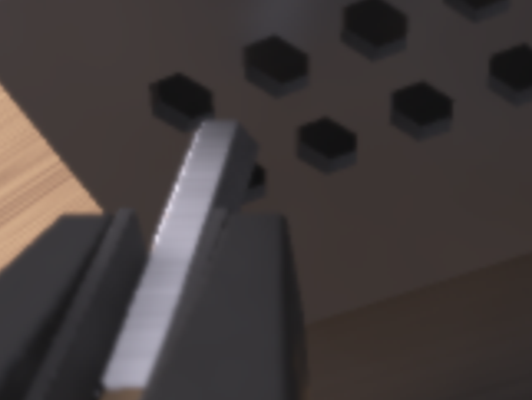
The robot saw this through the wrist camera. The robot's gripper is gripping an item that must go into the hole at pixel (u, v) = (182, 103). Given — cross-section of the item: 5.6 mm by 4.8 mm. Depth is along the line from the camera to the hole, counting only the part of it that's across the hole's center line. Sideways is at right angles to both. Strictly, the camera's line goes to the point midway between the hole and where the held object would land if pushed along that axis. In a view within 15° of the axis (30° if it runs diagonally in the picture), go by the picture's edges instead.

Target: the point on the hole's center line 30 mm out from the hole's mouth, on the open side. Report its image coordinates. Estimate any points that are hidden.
(64,335)

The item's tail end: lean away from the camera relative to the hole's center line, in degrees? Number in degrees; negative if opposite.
-1

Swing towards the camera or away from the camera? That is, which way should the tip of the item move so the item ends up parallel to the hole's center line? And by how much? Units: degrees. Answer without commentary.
Towards, 1°

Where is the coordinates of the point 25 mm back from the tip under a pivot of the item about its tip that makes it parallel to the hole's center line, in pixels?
(136,353)

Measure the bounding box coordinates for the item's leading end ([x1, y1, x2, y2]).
[193, 118, 259, 168]

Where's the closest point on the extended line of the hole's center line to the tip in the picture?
(159,147)

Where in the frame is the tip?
(226,144)

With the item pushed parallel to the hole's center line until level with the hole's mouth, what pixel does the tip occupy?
(245,100)

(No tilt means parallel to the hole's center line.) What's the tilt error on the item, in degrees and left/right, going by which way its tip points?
2° left

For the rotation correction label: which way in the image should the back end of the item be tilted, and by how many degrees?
Left, 2°

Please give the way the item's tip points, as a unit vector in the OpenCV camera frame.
[-0.03, -0.62, 0.78]

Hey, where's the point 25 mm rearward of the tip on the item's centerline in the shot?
(154,352)

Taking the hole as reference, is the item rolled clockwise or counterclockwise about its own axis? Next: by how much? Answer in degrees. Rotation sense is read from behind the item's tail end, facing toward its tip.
Clockwise, 23°

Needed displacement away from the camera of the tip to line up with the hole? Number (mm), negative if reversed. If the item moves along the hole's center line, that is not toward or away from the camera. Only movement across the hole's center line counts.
3.2

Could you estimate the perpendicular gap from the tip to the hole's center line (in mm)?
5.6 mm
